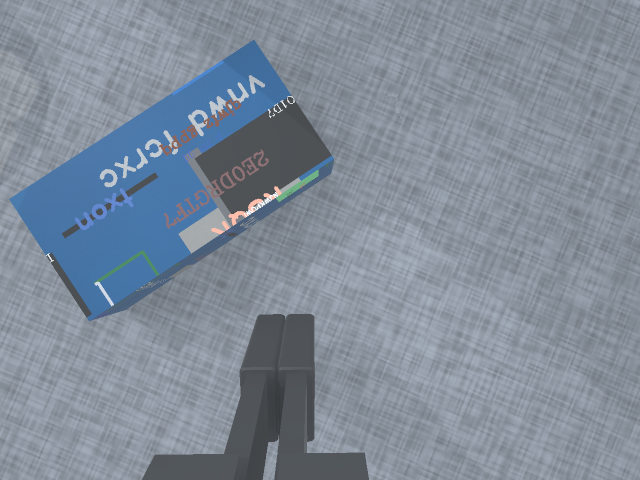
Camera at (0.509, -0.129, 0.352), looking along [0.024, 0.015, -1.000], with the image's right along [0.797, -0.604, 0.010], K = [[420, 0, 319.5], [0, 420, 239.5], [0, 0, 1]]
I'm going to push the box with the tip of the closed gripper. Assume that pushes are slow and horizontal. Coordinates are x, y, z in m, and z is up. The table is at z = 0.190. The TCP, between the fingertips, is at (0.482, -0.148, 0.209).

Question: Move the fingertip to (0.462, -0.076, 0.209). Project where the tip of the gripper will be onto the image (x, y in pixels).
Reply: (111, 209)

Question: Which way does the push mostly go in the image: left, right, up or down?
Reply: left

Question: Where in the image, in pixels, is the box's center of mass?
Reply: (184, 185)

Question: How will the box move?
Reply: It slides, and turns clockwise by about 40° (seen from above).
